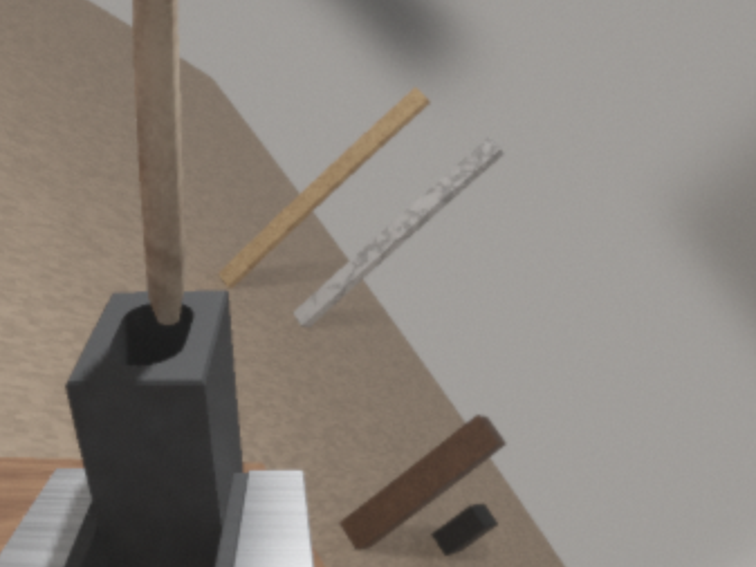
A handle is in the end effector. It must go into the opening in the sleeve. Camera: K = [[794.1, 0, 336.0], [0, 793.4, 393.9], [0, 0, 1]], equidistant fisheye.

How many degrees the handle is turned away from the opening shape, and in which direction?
6° counterclockwise

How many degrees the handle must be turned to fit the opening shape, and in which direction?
6° clockwise

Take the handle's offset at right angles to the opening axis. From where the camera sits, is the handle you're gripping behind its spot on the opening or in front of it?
Behind

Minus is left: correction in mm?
-2 mm

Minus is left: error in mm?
2 mm

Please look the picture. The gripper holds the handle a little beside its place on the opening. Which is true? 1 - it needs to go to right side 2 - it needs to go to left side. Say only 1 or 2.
2

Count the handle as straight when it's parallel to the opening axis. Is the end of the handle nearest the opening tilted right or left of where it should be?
left
